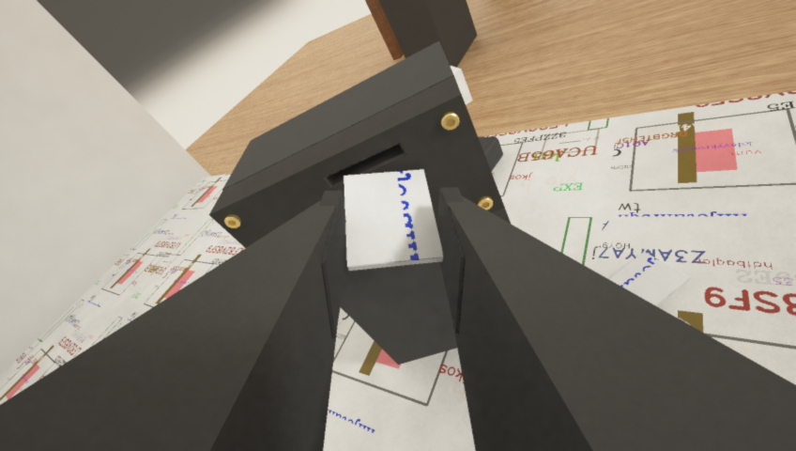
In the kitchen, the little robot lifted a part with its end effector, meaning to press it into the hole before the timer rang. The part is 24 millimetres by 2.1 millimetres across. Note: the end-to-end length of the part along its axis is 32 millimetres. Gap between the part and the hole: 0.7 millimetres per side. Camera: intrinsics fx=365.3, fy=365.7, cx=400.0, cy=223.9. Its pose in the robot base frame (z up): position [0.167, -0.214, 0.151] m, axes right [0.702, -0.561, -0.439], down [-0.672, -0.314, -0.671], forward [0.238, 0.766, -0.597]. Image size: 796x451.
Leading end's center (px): (384, 174)
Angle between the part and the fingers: 23°
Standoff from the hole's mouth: 2 mm
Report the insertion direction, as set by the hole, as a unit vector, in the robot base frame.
[0.59, 0.81, 0.00]
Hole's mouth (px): (364, 166)
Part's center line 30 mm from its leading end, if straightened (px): (384, 242)
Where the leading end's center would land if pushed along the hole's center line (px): (384, 170)
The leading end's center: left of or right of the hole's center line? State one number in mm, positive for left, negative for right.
-6
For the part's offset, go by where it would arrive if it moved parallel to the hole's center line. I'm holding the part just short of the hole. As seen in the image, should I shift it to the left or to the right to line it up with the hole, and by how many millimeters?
To the left, 6 mm
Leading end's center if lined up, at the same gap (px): (363, 170)
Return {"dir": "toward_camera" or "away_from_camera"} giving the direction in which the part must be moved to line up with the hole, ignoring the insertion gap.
{"dir": "toward_camera"}
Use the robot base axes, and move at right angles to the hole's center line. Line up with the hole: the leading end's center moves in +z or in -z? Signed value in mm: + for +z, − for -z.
4
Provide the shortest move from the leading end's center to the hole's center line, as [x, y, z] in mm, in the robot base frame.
[-3.8, 2.8, 4.1]
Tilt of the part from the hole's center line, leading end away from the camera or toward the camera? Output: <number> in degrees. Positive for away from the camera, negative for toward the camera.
-11
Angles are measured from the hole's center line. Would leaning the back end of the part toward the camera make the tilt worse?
No
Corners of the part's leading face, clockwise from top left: (343, 175), (423, 169), (423, 174), (344, 180)
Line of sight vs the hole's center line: 32°
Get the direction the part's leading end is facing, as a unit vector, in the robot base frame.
[0.59, 0.78, 0.21]
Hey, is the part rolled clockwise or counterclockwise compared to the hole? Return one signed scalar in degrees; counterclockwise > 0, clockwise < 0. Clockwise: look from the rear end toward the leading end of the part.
-26
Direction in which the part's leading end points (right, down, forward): [-0.12, -0.78, 0.61]
